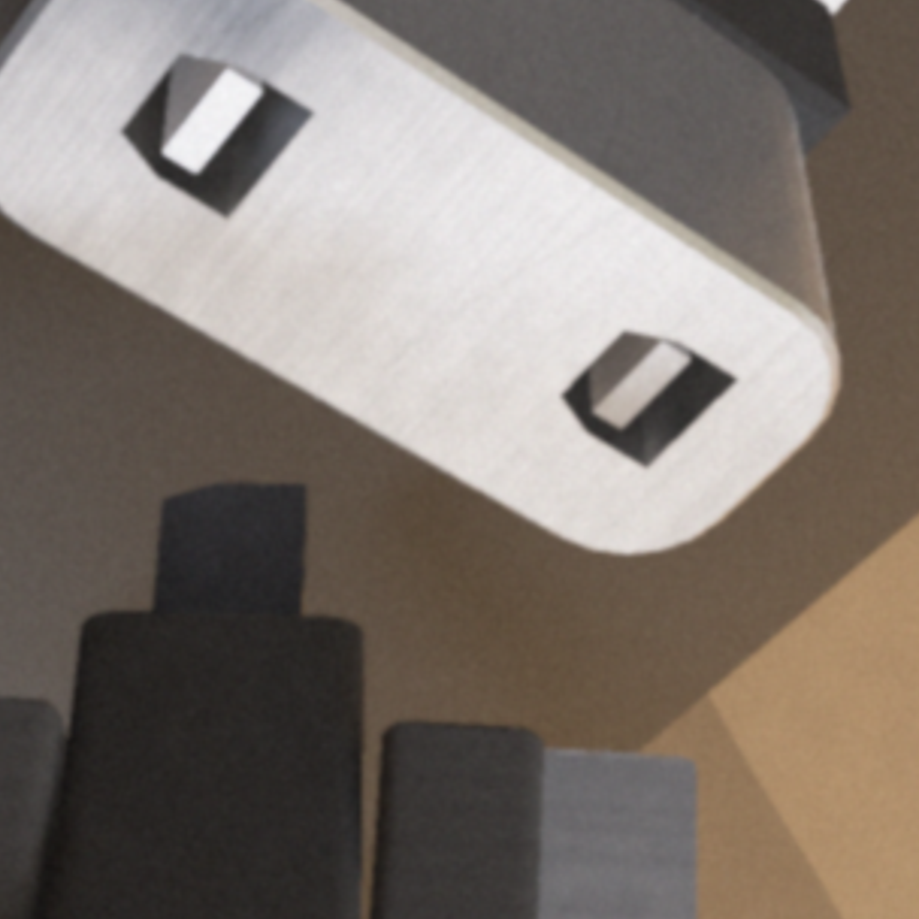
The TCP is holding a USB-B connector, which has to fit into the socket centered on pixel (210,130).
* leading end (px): (235,538)
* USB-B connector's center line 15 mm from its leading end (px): (222,748)
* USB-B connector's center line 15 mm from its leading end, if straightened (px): (222,748)
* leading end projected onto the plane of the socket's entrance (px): (250,292)

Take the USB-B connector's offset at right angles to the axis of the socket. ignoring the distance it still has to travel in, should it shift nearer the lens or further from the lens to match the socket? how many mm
nearer the lens, 10.4 mm

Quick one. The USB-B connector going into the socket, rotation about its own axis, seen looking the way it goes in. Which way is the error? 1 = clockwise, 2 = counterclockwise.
2

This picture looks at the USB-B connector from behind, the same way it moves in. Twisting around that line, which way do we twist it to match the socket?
Clockwise.
